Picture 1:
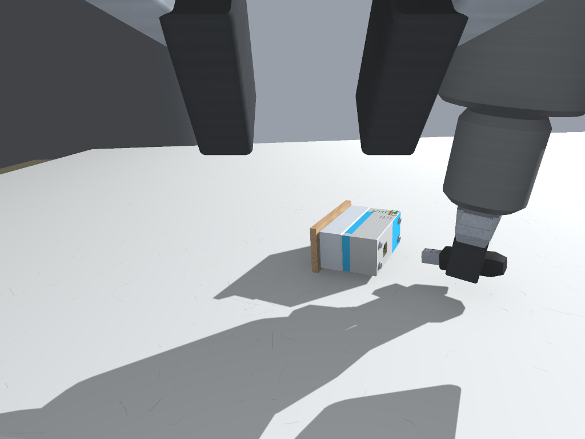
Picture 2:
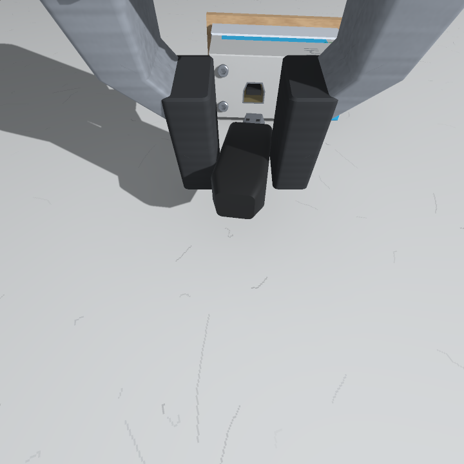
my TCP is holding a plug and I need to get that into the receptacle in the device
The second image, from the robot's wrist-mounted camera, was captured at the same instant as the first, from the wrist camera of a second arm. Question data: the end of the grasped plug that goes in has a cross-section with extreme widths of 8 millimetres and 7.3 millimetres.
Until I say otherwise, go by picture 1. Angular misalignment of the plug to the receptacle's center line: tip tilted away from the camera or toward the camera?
Away

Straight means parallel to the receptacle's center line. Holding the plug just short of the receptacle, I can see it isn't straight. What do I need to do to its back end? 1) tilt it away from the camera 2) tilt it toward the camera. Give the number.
1

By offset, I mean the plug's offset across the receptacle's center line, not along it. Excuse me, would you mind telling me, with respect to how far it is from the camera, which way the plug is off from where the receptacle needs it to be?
Too near the camera

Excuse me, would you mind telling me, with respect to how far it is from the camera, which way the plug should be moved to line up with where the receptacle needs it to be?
Farther from the camera

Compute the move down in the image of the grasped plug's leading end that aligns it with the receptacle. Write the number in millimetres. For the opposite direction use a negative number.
-0.2

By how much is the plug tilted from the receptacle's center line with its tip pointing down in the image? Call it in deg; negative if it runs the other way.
1

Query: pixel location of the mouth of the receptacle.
(385, 249)

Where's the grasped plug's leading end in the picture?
(423, 254)

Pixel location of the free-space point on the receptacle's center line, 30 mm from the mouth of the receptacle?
(431, 255)

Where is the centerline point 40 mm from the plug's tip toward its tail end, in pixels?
(492, 264)

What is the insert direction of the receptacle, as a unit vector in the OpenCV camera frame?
[-0.88, -0.11, 0.46]

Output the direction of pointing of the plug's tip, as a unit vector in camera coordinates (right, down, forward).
[-0.79, -0.08, 0.61]

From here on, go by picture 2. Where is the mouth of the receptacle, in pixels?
(253, 93)

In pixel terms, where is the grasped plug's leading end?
(253, 123)

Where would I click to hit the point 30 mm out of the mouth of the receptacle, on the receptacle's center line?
(257, 131)

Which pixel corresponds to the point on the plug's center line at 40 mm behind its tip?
(238, 189)

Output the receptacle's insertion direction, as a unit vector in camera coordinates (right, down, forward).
[0.00, -0.78, 0.62]

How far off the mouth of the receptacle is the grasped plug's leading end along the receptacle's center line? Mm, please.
25.2 mm

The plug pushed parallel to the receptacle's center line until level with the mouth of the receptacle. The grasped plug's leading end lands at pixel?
(251, 92)

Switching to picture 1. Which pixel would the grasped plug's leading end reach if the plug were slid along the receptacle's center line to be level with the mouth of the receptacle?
(384, 249)

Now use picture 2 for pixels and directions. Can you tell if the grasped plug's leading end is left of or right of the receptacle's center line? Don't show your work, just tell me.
Left

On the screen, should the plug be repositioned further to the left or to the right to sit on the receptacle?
It should be repositioned further to the right.
